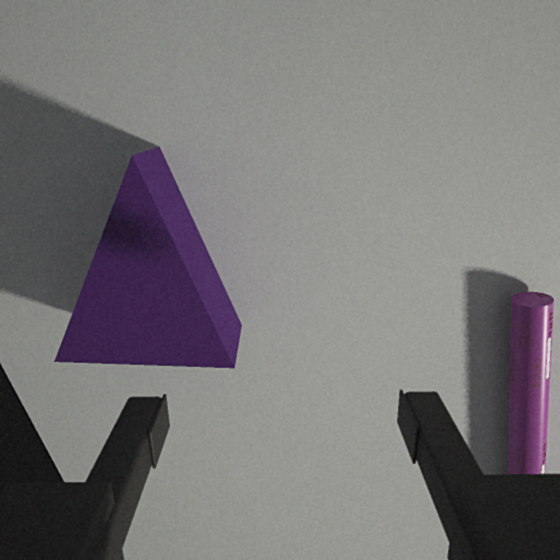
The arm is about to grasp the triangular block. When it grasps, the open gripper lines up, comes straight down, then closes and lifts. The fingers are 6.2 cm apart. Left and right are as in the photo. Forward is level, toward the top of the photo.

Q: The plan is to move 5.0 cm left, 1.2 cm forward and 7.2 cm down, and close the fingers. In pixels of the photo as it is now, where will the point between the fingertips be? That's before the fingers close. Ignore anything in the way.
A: (156, 277)

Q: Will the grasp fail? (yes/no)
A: no

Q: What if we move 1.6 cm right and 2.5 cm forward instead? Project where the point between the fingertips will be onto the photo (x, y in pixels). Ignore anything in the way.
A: (346, 323)

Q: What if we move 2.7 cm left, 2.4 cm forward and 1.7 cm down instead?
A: (186, 302)
